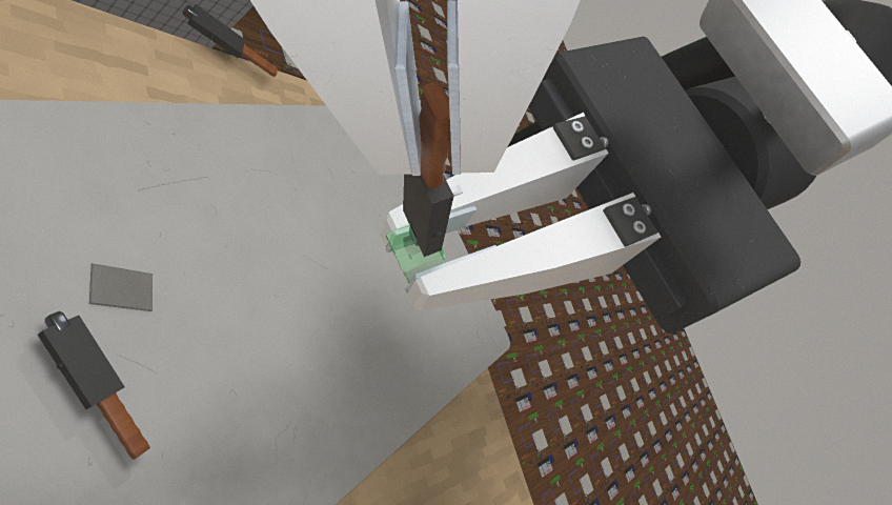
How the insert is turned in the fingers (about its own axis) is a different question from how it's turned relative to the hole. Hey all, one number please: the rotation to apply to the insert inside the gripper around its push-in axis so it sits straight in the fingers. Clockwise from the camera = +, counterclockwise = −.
24°
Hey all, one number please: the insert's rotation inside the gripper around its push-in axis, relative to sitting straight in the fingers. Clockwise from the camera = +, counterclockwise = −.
-24°
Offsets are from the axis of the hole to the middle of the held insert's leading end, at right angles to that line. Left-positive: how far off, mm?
-2.8 mm
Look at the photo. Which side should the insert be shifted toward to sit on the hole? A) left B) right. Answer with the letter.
A
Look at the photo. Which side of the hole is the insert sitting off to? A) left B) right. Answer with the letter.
B
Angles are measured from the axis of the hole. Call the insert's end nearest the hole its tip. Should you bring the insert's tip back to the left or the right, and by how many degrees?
The right, 8°
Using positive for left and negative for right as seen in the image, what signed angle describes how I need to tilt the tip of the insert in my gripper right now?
-8°
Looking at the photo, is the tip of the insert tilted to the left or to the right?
To the left.
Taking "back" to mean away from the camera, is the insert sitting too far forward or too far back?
too far forward
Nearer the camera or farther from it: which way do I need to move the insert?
Farther from it.
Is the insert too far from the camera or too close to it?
Too close to the camera, by 2.1 mm.
